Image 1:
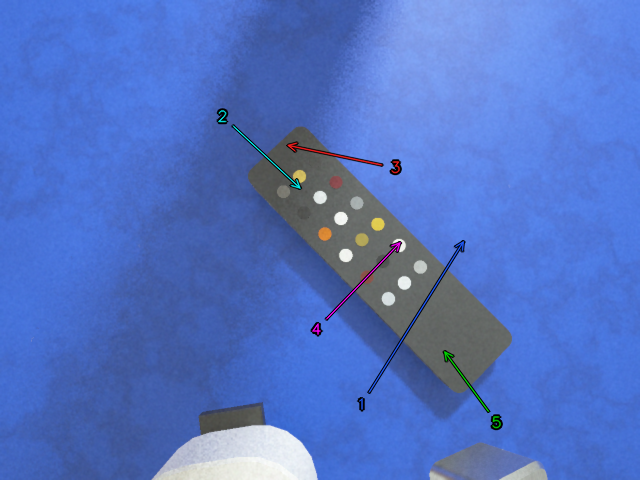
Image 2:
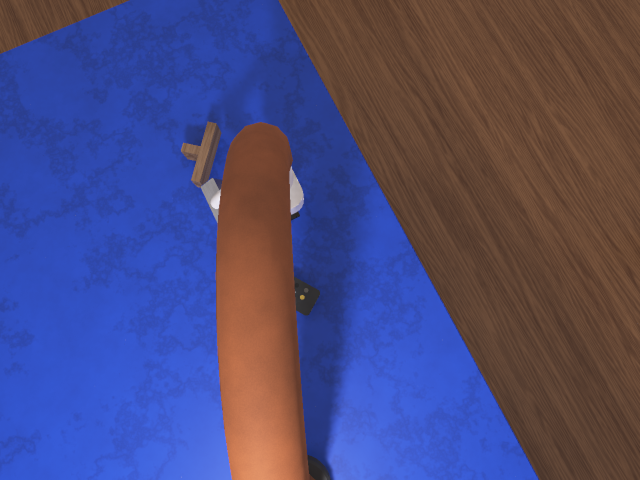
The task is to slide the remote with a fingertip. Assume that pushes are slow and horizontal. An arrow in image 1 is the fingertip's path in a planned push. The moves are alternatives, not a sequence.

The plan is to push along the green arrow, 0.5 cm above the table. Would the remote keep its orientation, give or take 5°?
Yes.

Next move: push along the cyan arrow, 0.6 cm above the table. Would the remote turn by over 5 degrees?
No.

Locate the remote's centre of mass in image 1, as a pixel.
[375, 256]
